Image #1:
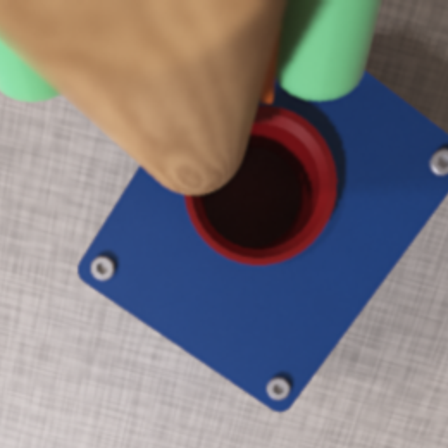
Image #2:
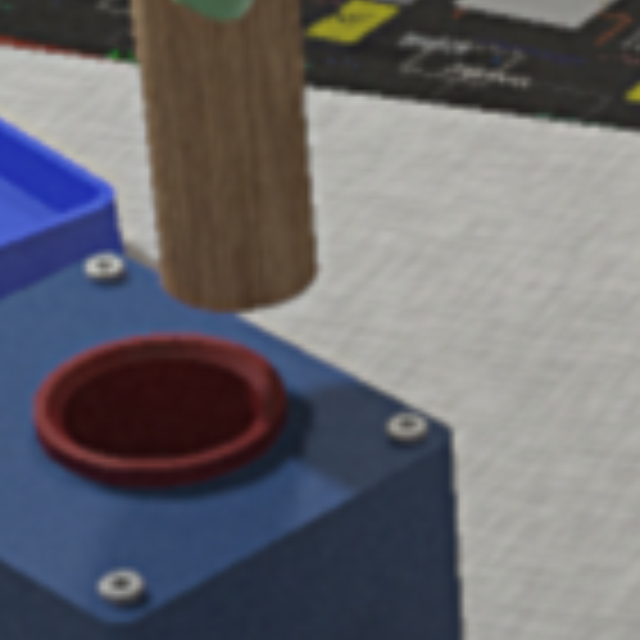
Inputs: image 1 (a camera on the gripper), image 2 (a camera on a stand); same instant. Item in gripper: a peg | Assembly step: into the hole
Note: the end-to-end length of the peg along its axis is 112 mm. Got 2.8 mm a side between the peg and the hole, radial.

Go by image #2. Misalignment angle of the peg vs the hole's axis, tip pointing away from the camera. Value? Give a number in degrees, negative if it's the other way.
0.0

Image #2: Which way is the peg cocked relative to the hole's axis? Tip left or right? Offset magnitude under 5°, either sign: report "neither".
neither

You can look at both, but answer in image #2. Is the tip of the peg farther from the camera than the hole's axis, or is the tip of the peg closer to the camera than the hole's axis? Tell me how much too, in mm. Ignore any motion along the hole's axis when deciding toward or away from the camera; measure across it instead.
11.4 mm farther

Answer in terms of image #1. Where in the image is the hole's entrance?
[259, 187]

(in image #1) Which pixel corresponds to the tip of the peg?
[193, 139]

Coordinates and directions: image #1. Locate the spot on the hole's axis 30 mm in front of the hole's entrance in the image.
[268, 176]

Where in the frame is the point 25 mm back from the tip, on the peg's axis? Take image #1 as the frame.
[187, 119]

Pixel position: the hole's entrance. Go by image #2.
[160, 399]

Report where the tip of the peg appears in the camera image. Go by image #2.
[239, 272]

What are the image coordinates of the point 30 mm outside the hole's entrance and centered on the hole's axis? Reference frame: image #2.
[139, 209]

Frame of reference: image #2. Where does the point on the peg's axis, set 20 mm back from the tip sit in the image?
[228, 145]

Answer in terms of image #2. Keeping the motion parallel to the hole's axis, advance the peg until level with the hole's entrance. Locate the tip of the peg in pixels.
[246, 348]

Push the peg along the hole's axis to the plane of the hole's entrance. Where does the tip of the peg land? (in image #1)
[195, 147]
